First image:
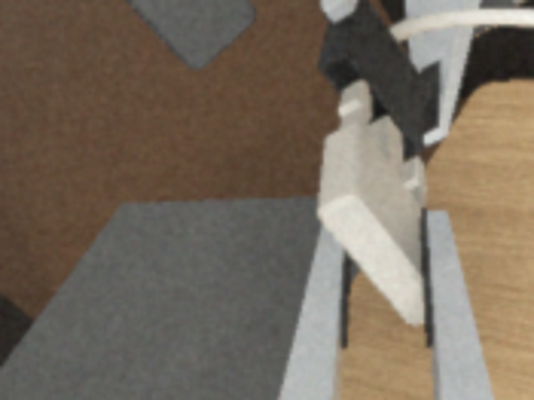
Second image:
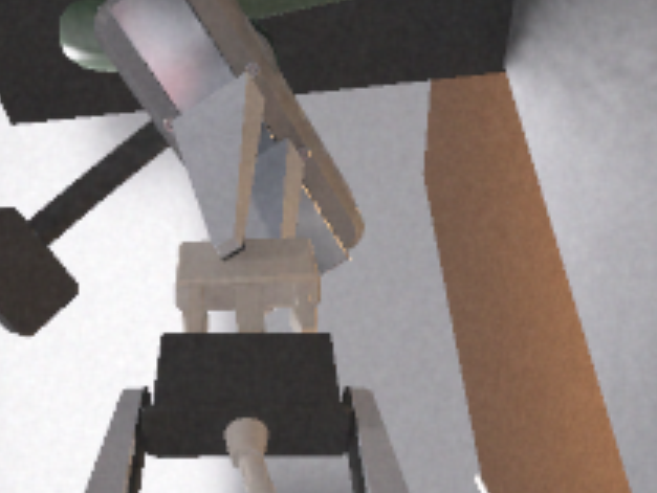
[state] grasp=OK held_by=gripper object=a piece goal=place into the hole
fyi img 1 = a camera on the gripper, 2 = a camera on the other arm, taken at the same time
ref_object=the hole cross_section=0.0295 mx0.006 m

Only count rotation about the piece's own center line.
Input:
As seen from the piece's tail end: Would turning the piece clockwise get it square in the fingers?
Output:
yes
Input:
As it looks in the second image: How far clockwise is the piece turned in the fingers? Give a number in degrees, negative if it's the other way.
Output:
31
